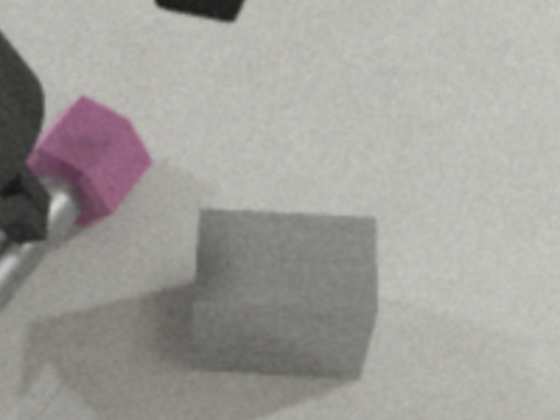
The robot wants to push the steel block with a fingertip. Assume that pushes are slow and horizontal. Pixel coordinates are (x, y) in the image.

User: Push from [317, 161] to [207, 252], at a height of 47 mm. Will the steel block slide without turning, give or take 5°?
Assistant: No.

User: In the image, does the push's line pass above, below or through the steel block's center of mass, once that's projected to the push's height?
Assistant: Above it

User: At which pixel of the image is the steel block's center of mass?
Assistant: [281, 295]
